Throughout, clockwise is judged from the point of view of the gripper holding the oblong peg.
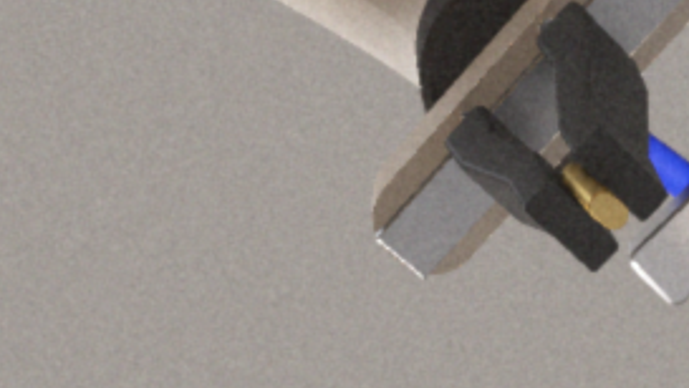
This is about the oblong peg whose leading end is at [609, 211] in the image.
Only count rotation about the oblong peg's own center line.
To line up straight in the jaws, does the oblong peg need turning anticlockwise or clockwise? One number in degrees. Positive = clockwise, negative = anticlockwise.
-5
